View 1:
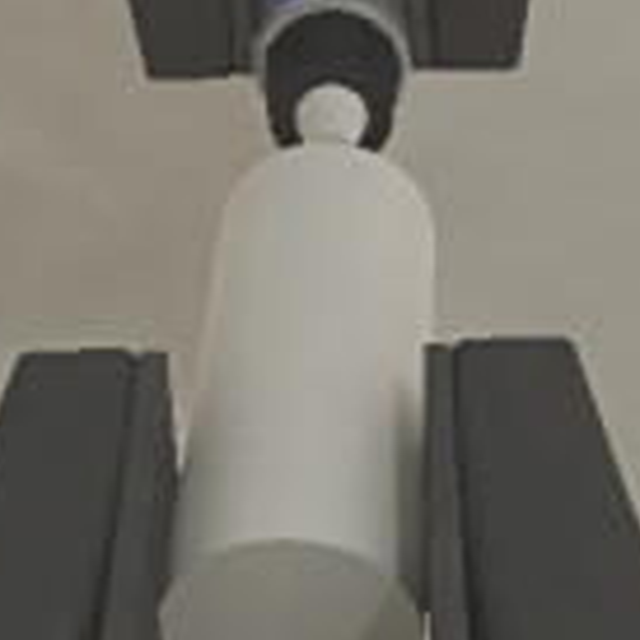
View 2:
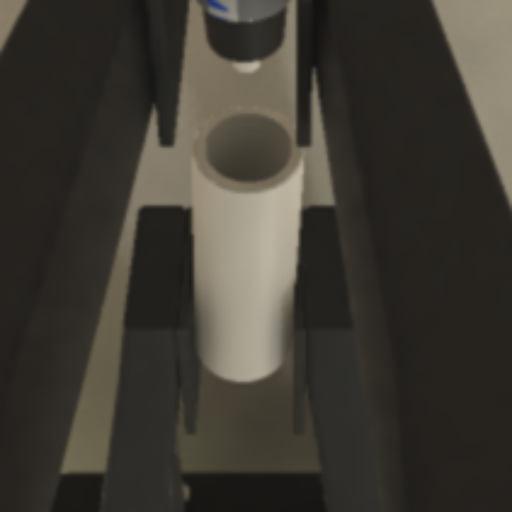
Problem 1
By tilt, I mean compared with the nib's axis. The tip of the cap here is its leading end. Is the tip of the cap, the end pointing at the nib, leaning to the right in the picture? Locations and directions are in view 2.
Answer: Yes
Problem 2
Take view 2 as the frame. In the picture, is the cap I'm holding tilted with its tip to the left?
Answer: No
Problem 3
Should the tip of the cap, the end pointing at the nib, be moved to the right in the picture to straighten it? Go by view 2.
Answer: No
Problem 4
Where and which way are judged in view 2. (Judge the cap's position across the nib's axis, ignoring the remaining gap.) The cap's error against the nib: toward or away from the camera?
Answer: Toward
